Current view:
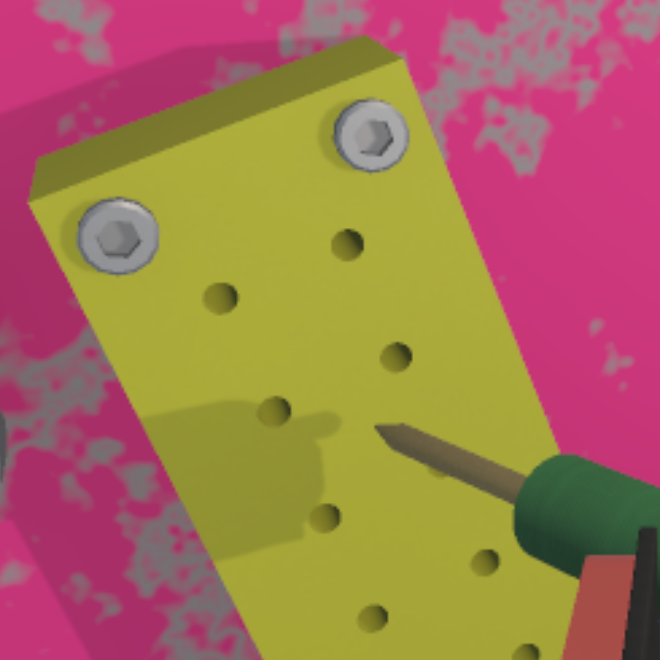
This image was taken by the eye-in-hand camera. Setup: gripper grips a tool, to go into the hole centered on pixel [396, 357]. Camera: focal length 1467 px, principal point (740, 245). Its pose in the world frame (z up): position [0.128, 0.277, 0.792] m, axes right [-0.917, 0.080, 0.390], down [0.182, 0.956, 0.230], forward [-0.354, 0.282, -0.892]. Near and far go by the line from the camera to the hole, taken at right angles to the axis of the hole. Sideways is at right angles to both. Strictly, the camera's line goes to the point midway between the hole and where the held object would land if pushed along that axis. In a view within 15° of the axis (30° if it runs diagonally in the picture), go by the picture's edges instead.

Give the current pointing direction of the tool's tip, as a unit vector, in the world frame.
[0.39, -0.02, -0.92]
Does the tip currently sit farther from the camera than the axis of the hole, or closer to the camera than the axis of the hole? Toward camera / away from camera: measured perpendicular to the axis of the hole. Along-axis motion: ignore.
Farther
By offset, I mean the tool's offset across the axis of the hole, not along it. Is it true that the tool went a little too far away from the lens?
Yes
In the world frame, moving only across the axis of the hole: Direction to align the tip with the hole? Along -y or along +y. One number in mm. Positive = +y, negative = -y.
-5.2
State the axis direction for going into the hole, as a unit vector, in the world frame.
[0.00, 0.00, -1.00]
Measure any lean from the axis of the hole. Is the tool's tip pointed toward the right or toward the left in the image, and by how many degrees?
Toward the left, 22°
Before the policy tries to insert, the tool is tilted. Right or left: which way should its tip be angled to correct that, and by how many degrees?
Right, 22 degrees
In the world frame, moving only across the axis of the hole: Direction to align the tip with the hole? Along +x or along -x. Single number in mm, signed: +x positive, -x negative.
-3.3
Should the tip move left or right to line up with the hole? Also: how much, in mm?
4.8 mm right
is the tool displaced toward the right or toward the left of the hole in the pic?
toward the left
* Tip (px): (376, 426)
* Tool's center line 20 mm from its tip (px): (503, 482)
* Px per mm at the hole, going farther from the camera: 9.6
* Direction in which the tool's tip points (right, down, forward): [-0.72, -0.16, 0.68]
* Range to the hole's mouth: 14.8 cm
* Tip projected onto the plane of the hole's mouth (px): (370, 414)
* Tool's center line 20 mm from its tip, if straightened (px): (416, 508)
